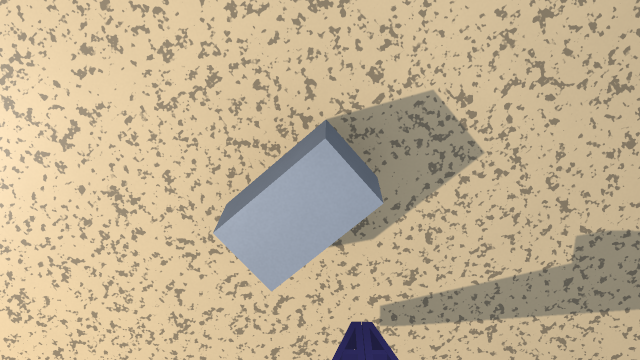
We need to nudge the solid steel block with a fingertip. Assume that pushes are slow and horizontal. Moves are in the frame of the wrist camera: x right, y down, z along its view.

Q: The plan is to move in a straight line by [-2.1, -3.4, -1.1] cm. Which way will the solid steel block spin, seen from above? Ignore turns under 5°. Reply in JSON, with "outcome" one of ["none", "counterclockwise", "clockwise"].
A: {"outcome": "clockwise"}
